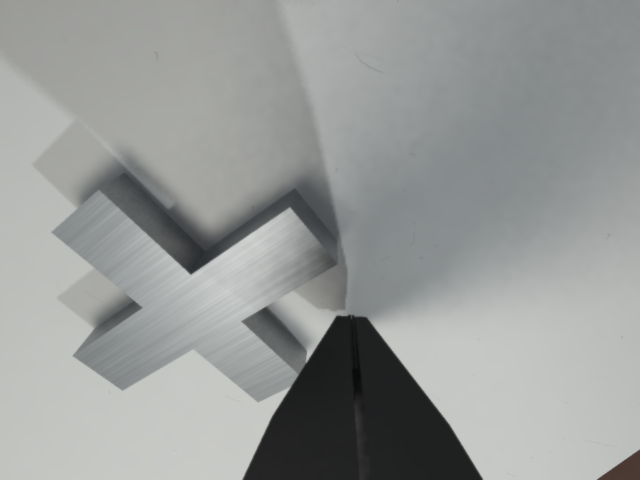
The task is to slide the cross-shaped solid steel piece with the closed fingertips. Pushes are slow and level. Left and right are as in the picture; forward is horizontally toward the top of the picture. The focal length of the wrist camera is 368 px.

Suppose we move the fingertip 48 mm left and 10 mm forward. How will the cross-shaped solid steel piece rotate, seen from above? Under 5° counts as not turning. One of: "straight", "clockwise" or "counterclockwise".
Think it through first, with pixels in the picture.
The push goes from (349, 331) to (218, 307).
In the picture, it goes mostly left.
The center of mass is at (199, 300). Projected to the push's height, it's at (197, 304).
The push's line passes through the center of mass.
Pushing left, through the center of mass, slides it with almost no turn.
Answer: straight
